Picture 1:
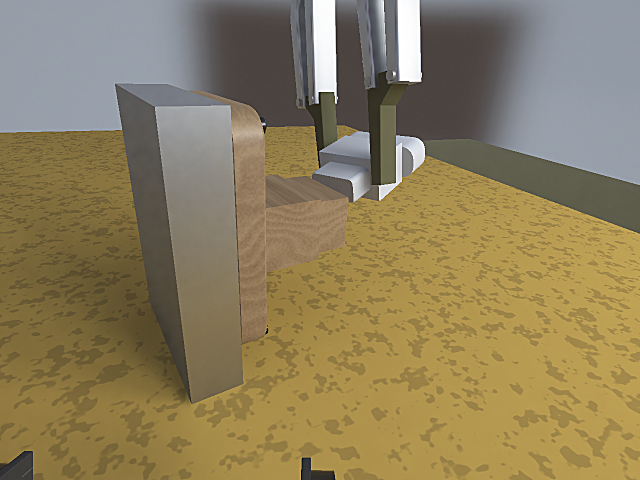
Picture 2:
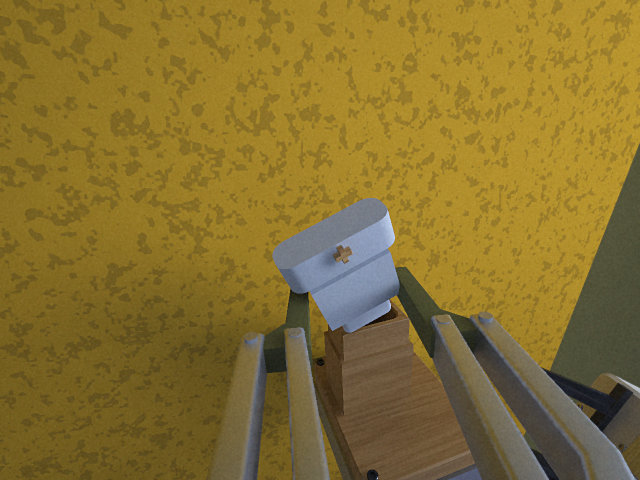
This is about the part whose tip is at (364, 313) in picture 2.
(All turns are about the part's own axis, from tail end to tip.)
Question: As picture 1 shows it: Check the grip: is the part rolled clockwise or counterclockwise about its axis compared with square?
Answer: clockwise
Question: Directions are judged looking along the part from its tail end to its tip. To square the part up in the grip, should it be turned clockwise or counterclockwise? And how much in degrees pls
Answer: 16.4° clockwise
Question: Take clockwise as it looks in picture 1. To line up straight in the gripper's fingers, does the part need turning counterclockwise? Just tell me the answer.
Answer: yes
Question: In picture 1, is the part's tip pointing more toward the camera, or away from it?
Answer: toward
